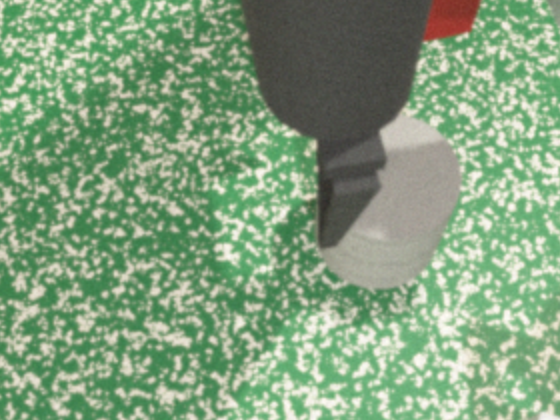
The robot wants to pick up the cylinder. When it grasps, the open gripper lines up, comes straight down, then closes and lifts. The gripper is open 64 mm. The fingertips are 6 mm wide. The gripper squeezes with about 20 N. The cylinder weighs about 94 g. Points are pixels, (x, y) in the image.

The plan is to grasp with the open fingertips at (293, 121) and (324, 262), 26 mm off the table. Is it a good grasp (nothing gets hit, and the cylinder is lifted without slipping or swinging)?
No
